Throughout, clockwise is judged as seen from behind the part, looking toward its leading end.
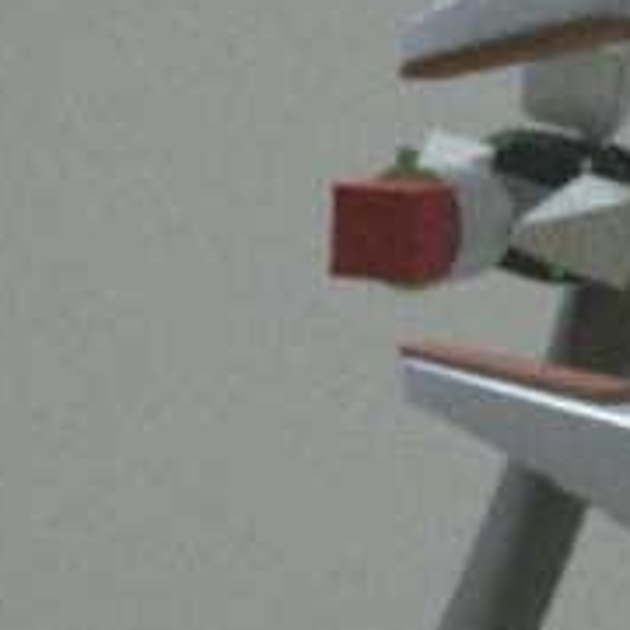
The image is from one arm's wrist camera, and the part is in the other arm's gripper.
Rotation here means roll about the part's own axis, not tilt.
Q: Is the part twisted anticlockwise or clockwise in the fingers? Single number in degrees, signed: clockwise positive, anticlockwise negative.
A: 12

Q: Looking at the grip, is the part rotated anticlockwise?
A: No
